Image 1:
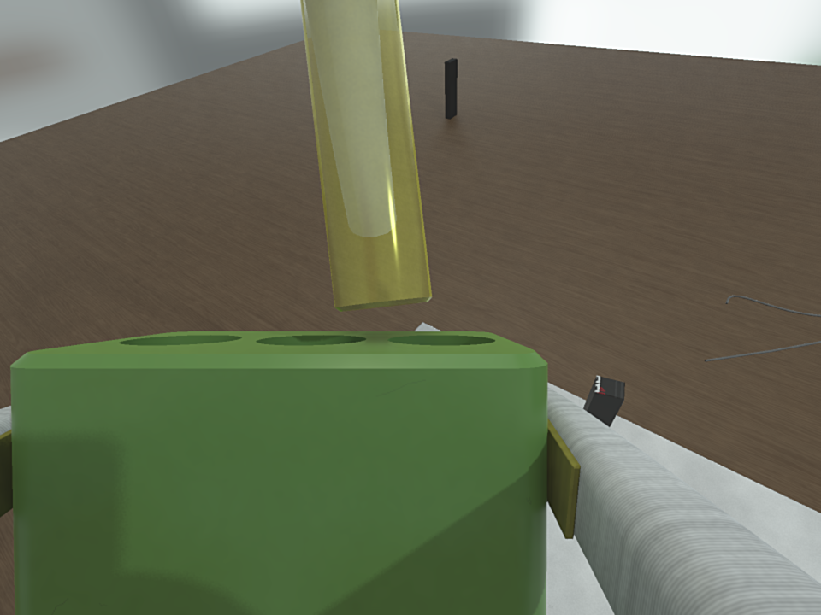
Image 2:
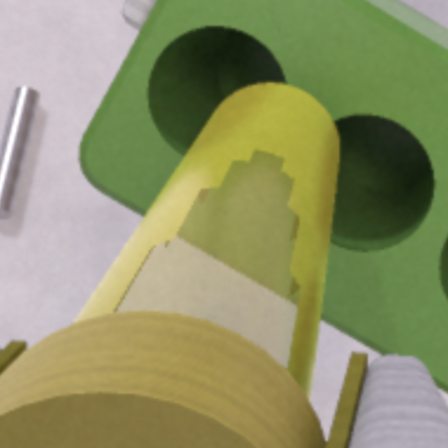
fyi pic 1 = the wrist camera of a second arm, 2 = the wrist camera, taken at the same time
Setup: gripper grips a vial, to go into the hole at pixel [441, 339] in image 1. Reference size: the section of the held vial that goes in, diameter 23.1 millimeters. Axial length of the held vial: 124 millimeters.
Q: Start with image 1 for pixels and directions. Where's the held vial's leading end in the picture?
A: x=384, y=306

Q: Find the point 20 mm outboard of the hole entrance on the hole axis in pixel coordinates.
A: x=441, y=254

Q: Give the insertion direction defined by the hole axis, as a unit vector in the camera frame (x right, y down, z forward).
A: [0.00, 1.00, 0.02]

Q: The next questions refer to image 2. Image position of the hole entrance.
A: x=218, y=97

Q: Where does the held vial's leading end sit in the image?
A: x=272, y=148

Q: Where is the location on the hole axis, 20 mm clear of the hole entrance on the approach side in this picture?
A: x=190, y=111

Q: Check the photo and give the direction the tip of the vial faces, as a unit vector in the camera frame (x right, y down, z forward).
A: [-0.06, -0.25, 0.97]

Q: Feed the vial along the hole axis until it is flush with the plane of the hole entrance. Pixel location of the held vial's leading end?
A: x=280, y=141

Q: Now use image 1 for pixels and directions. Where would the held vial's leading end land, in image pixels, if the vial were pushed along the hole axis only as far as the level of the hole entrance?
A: x=384, y=339

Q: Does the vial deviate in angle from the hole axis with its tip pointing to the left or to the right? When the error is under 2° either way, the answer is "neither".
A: right

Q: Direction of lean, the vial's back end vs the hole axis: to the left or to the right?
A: left

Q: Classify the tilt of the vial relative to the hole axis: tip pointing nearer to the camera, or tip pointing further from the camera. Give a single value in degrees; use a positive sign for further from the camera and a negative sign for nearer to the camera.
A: -1

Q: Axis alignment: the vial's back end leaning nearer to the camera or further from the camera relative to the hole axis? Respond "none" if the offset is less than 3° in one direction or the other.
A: none
